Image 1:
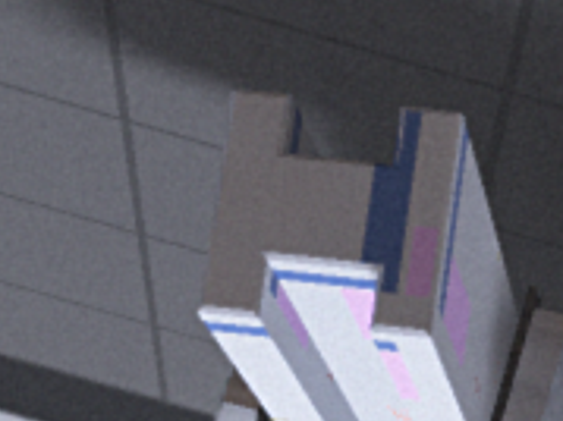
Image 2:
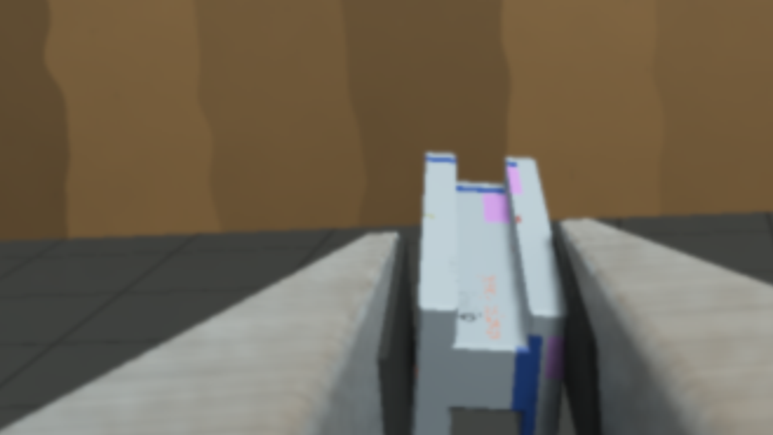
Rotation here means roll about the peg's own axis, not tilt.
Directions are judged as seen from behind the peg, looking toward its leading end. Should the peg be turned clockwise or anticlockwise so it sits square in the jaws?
anticlockwise
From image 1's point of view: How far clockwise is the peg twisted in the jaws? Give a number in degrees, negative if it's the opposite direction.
-8
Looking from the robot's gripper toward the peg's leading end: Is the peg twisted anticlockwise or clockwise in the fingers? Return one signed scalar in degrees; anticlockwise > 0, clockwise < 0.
-8
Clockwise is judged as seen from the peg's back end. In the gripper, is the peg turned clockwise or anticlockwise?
clockwise
